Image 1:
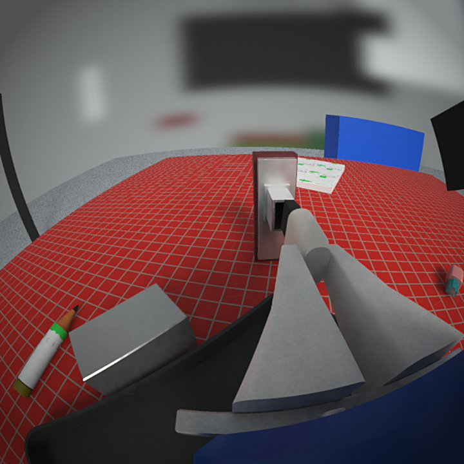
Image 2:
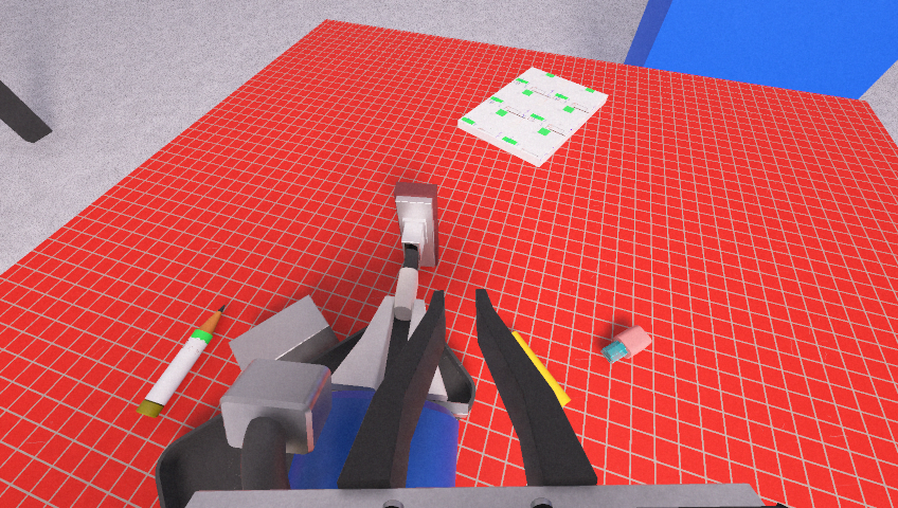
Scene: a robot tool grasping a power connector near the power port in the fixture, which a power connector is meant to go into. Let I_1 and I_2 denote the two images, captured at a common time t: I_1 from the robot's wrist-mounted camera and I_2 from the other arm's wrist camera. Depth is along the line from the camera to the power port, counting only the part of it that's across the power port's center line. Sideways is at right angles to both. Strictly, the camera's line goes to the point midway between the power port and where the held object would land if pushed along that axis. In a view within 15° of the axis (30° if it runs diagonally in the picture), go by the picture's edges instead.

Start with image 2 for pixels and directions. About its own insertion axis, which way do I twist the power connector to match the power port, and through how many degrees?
Counterclockwise, through 3 degrees.
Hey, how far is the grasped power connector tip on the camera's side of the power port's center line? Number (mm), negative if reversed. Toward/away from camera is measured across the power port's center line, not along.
6
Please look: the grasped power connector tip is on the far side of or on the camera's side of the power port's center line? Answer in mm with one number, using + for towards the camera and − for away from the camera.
6
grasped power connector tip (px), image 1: [289, 214]
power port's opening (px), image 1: [282, 216]
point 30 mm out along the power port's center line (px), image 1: [293, 243]
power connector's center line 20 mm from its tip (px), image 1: [299, 232]
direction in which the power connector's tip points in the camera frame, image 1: [0.00, -0.54, 0.84]
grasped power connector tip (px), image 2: [413, 256]
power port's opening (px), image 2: [411, 251]
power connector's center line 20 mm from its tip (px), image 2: [408, 279]
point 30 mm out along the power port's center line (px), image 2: [405, 285]
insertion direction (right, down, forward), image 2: [0.09, -0.81, 0.59]
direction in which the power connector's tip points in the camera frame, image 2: [0.08, -0.82, 0.57]
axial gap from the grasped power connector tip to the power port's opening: 8 mm
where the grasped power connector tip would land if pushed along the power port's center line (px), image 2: [414, 247]
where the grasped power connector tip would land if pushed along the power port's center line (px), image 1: [286, 208]
